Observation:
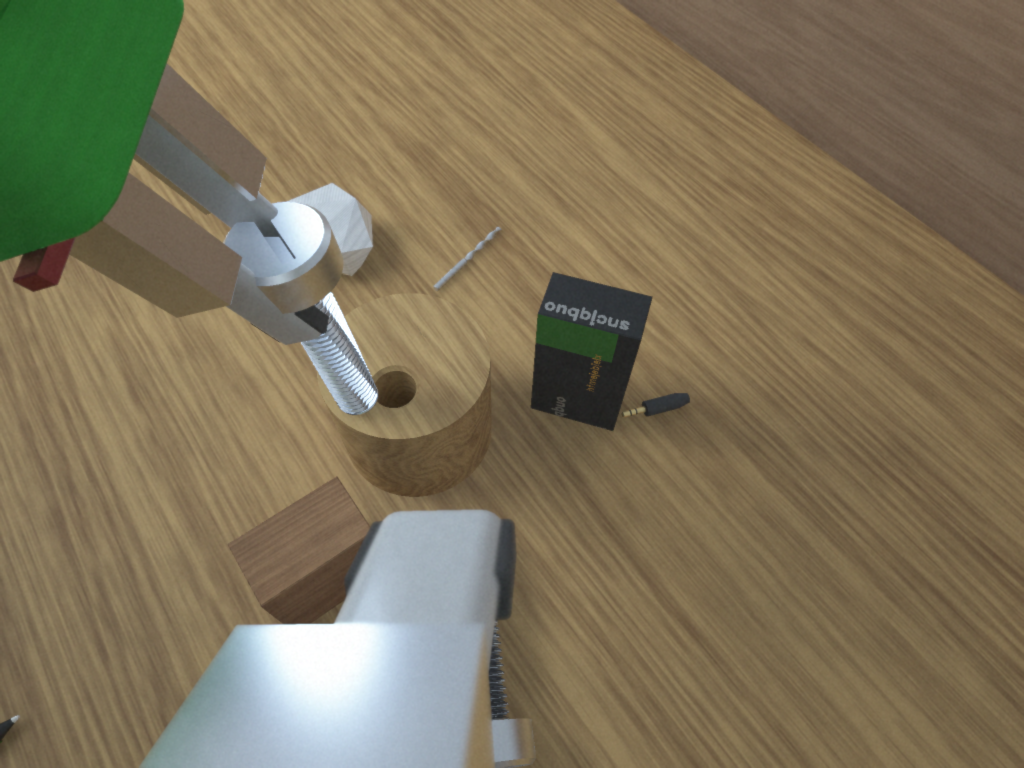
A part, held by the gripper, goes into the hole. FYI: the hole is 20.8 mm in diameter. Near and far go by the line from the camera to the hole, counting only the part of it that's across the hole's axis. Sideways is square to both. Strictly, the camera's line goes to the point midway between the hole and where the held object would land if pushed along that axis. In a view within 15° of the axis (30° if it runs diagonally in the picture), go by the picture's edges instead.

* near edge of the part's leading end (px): (362, 413)

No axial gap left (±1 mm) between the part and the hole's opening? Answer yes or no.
yes

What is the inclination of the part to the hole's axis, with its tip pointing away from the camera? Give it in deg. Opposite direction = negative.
-2

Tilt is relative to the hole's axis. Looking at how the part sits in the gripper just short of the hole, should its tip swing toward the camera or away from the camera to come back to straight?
Its tip should swing 2° away from the camera.
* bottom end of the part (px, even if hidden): (358, 398)
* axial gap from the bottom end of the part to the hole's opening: 1 mm
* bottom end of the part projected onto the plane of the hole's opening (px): (358, 399)
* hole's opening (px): (394, 387)

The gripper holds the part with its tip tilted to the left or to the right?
The tip is tilted to the right.

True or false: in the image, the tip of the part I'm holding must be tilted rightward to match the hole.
False
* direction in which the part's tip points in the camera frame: [0.08, 0.51, 0.85]
